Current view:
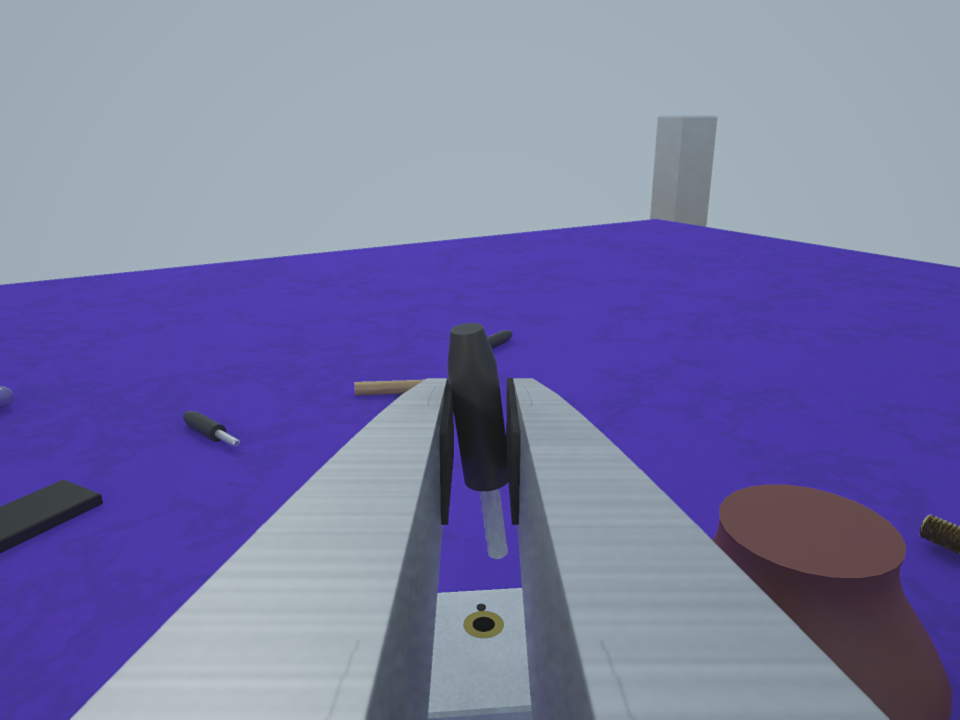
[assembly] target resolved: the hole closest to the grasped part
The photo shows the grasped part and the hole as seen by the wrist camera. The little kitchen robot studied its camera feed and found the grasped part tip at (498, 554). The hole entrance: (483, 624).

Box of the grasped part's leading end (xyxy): [491, 550, 505, 559]
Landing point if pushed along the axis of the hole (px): (497, 616)
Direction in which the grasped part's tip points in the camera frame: [0.12, 0.92, 0.38]
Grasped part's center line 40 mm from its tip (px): (473, 374)
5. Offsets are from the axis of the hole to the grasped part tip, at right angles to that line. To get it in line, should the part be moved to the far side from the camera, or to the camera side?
To the camera side, 2.5 mm.
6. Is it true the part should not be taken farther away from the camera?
Yes
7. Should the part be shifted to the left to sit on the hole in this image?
Yes
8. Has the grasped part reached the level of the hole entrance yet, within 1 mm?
No
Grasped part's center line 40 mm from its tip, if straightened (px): (499, 368)
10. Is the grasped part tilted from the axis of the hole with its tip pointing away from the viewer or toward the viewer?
Away
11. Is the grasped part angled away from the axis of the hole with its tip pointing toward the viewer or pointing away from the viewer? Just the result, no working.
Away
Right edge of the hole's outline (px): (495, 624)
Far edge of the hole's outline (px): (483, 616)
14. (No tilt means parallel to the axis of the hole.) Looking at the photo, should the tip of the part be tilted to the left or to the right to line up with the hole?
To the left.
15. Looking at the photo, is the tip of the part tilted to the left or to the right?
To the right.
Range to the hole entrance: 15.7 cm
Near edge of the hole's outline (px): (483, 632)
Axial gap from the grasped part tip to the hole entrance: 15.1 mm
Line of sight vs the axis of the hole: 51 degrees
